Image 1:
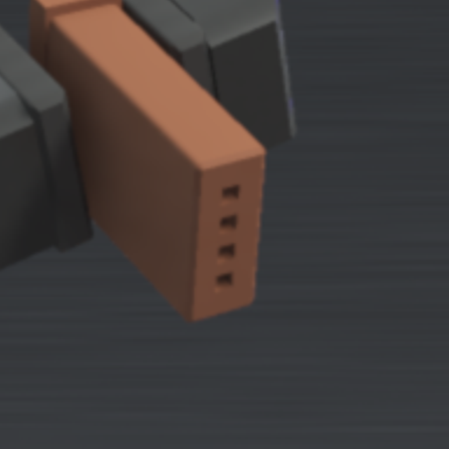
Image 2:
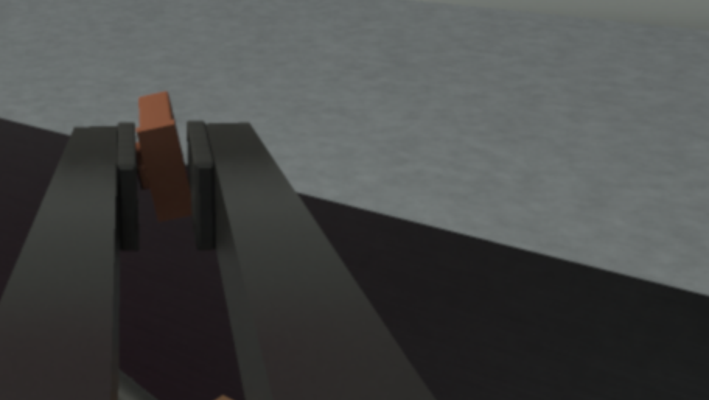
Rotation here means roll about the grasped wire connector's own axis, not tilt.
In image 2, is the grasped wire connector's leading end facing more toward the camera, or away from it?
away
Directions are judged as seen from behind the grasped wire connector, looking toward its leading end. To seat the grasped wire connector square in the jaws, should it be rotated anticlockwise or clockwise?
clockwise
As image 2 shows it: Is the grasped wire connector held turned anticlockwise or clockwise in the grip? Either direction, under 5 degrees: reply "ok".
anticlockwise
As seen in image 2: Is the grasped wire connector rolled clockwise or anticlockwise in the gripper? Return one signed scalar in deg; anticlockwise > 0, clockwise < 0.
11
